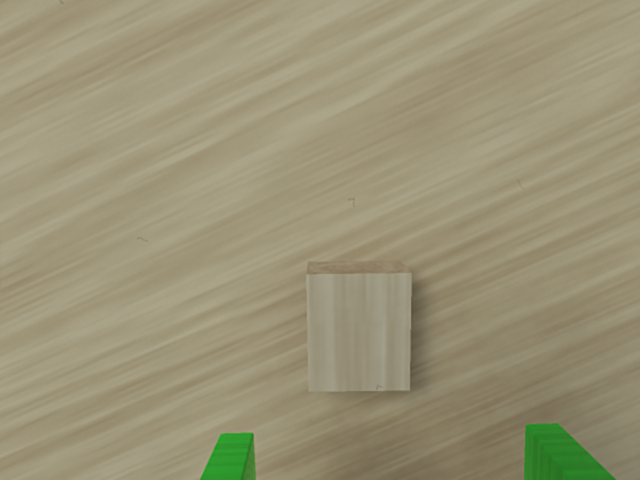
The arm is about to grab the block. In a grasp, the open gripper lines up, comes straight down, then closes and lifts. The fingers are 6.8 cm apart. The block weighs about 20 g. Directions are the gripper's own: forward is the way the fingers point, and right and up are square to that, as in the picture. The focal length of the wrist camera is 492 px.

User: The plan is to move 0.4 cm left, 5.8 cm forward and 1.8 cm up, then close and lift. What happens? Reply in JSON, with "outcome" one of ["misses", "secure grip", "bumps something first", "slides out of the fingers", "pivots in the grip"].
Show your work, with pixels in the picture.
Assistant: Open fingertips: [260, 321] and [447, 315]
Their height above the table: 1.2 cm
Way in: clear.
The fingers overlap it by 1.1 cm from their tips.
Width at the pads: 3.4 cm
Once gripped, the pads press on it head-on.
Weight: about 20 g
Center of mass: [356, 323], 0.2 cm horizontally from the middle of where it's gripped
The pads can hold that.
Answer: {"outcome": "secure grip"}

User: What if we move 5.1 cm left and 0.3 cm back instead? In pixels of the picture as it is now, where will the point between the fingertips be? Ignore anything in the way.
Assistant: [182, 471]

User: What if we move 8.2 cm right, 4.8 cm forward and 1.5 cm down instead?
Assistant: [601, 410]

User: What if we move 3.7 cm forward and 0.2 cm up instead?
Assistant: [373, 386]
